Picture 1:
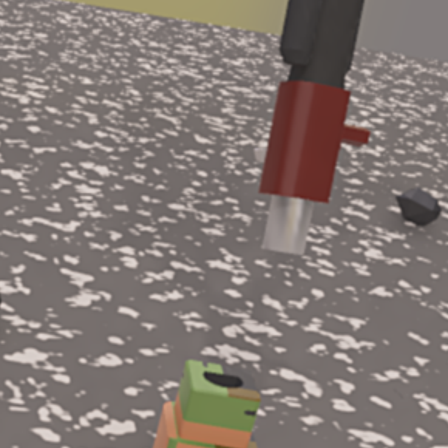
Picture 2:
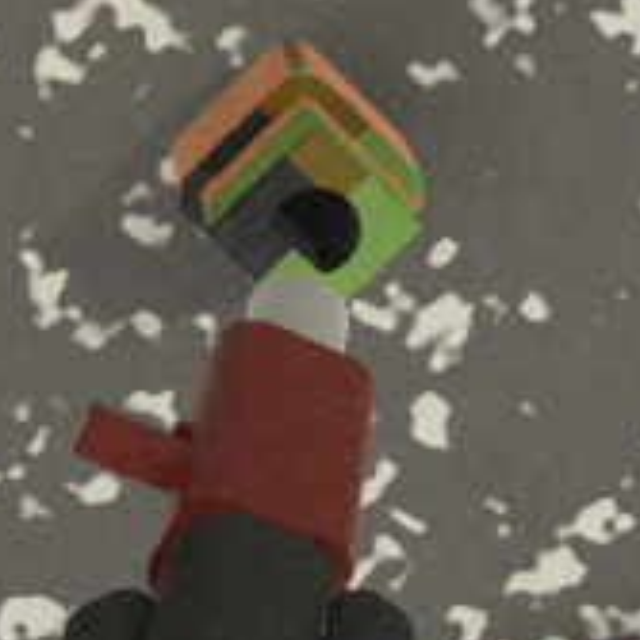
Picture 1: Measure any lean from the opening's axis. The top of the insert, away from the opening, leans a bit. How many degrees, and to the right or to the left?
5° to the left
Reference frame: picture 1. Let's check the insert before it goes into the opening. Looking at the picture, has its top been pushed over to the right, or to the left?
Left
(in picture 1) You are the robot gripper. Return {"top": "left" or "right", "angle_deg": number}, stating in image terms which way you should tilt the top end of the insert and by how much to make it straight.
{"top": "right", "angle_deg": 5}
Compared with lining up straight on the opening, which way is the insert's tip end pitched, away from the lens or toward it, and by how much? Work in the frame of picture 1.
Toward the lens, 16°
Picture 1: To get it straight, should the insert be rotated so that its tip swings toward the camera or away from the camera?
Away from the camera
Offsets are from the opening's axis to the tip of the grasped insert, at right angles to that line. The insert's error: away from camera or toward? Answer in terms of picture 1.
Away from the camera.
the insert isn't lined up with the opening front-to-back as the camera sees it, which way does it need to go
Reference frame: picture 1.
forward, toward the camera
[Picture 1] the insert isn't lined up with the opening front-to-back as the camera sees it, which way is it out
back, away from the camera
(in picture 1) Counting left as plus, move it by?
4.2 mm
